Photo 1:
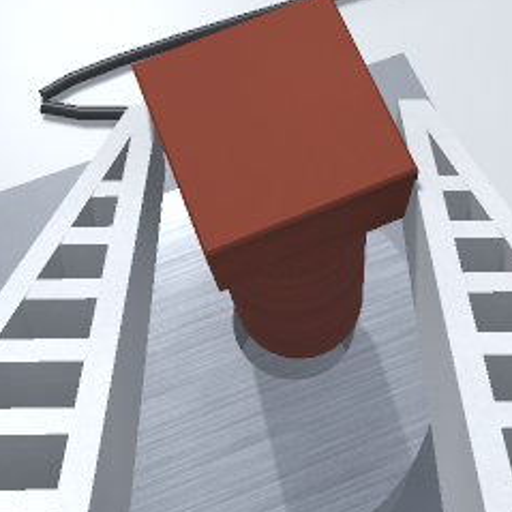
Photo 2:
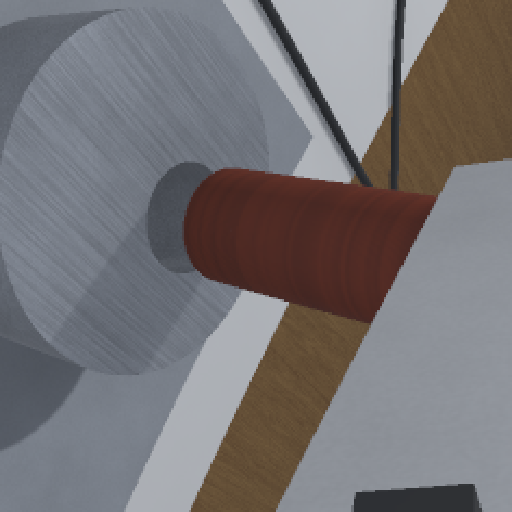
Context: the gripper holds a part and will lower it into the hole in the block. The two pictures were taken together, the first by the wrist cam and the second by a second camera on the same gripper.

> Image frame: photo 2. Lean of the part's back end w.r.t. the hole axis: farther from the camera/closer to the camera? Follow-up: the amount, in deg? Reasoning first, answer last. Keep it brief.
Leading end at (228, 225)
50 mm back along its center line: (374, 255)
If it were straight, that would be at (391, 249)
The difference has a component of 14.5 px closer to the camera
At about 2.38 px/mm, that's 14.5 / 2.38 = 6.1 mm
Its back end leans asin(6.1 / 50) = 7° that way, so its leading end points farther from the camera
Answer: Closer, 7 degrees

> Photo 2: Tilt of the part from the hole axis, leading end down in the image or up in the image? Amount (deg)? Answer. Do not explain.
Up, 2 degrees
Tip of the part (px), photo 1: (298, 294)
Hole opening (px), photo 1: (294, 318)
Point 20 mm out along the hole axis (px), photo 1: (294, 288)
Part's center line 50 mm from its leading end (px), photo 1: (288, 228)
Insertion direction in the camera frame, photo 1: [0.02, 0.52, 0.85]
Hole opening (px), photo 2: (187, 217)
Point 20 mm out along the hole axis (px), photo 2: (242, 226)
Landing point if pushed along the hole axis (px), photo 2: (191, 219)
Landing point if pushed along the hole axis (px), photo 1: (298, 315)

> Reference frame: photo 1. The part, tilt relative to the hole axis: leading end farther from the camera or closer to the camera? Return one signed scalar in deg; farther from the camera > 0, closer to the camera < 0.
7

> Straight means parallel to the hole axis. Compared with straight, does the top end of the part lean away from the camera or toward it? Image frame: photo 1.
toward
